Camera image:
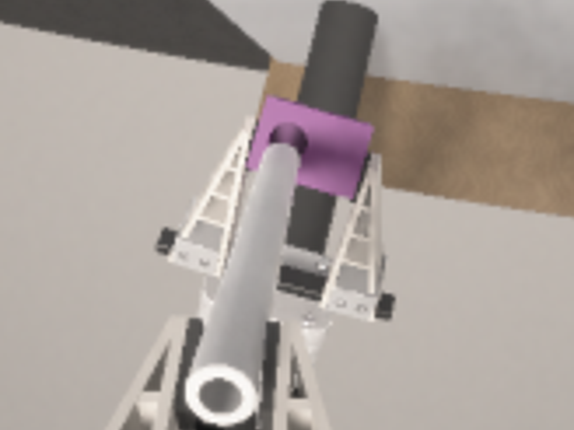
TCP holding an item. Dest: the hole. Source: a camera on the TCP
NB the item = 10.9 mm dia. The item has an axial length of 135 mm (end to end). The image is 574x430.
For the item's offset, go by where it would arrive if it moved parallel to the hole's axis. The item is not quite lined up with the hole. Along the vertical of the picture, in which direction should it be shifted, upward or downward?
Upward

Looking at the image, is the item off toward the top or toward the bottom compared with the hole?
It's off toward the bottom of the image.

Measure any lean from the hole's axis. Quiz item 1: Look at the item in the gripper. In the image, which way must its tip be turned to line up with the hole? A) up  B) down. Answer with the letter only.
B

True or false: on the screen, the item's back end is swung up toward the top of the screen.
False

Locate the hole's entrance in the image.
(288, 141)

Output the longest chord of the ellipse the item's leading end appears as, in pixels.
37

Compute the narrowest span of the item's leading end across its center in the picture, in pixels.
35

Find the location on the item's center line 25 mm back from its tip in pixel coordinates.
(274, 185)

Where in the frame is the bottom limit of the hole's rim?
(287, 161)

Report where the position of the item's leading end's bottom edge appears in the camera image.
(281, 177)

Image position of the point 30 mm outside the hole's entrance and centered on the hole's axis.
(281, 146)

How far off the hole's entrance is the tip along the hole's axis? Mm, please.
Hard to tell when looking along the axis: probably 0 to 16 mm. A side view would help.

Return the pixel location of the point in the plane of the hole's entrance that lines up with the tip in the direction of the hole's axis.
(283, 158)
